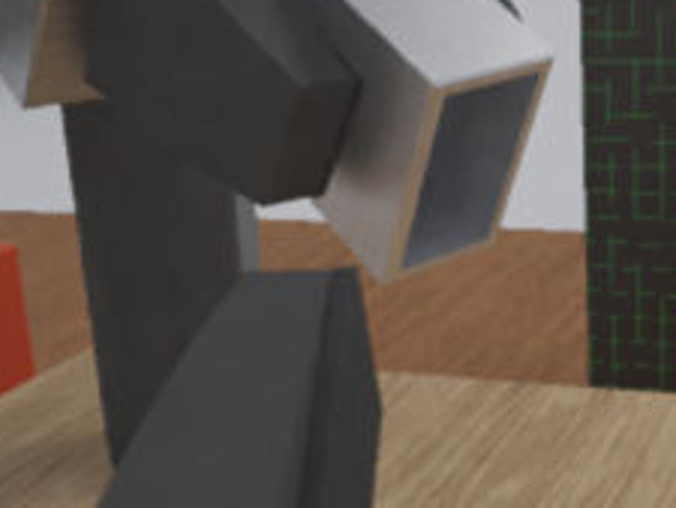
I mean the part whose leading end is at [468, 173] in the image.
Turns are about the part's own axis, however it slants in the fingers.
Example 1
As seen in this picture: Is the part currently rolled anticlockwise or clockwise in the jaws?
Anticlockwise
